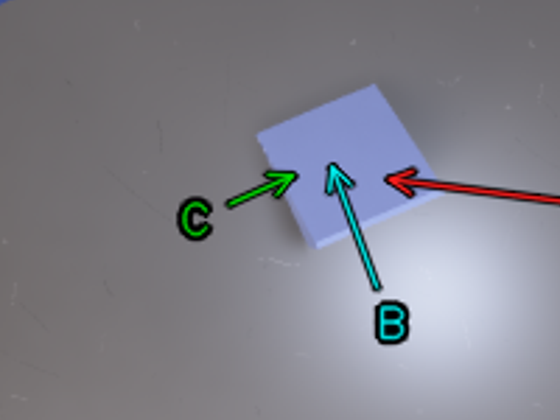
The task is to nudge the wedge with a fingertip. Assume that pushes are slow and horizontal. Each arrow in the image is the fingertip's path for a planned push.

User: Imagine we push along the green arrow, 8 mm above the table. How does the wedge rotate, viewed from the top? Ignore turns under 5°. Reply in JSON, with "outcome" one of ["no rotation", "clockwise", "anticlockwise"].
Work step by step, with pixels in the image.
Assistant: The push goes from (229, 204) to (292, 175).
In the image, it goes mostly right.
The center of mass is at (353, 178).
The push's line passes above the center of mass.
Pushing right, above the center of mass, turns it clockwise.
Answer: {"outcome": "clockwise"}
